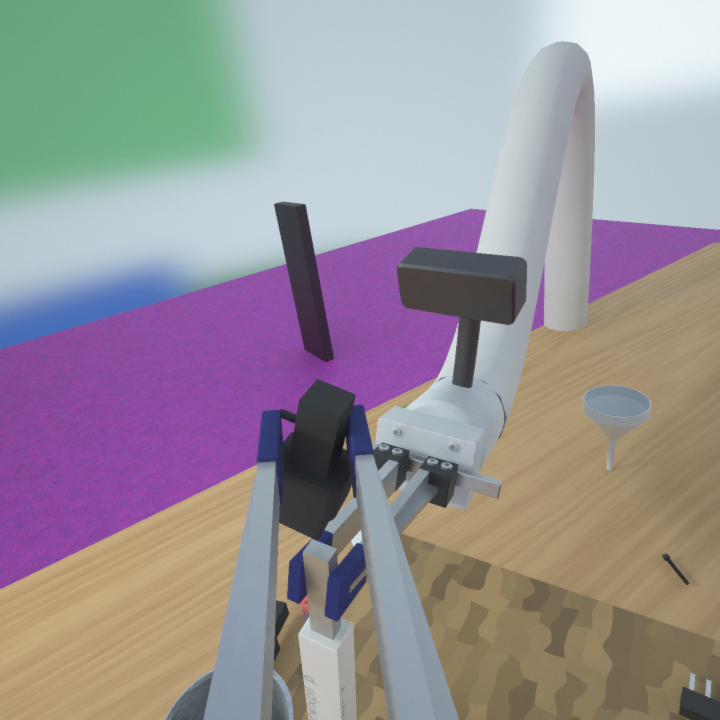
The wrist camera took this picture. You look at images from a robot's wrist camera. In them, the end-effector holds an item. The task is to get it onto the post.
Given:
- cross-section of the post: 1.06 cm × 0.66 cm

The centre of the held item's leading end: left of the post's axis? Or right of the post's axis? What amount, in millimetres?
5 mm left

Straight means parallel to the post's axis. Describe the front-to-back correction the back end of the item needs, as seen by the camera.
Leaning away from the camera

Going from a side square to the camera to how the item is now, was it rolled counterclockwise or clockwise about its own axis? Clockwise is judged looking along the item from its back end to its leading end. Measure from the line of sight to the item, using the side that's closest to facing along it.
Clockwise

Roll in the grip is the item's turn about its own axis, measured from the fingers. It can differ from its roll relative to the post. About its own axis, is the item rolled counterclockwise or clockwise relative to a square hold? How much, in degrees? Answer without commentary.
28° clockwise

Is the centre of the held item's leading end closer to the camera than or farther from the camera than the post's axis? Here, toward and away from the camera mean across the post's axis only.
Farther

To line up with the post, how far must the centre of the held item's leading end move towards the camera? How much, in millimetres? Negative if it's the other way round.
4

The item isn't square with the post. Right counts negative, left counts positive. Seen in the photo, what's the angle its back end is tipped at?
-11°

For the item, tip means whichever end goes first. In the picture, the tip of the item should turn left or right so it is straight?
right

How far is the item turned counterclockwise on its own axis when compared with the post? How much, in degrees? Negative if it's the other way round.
6

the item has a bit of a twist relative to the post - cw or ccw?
ccw
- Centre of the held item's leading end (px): (303, 516)
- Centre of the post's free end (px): (319, 550)
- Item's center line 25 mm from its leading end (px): (313, 467)
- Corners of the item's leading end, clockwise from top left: (290, 493), (334, 513), (317, 541), (271, 520)
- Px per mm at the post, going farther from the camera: 2.2
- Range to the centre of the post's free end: 19.6 cm
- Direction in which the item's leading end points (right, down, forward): [-0.20, 0.82, 0.54]
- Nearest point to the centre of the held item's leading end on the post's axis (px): (317, 522)
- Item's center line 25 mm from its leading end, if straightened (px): (298, 461)
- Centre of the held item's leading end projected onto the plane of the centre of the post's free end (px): (306, 543)
